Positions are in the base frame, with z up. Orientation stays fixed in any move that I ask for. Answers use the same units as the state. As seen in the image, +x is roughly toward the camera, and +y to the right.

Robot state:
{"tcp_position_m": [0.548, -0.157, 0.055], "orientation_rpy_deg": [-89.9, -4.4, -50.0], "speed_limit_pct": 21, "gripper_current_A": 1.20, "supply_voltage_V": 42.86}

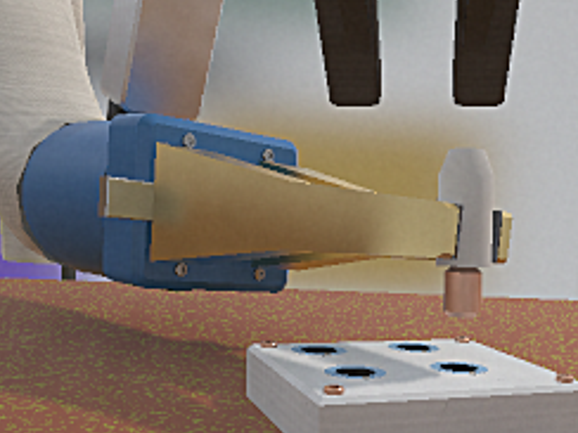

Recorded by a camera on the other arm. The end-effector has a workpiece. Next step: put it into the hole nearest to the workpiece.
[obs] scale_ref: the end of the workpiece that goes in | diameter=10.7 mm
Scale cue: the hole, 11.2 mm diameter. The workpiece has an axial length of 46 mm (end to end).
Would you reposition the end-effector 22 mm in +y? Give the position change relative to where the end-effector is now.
[0.000, 0.022, 0.000]
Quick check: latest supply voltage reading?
42.86 V
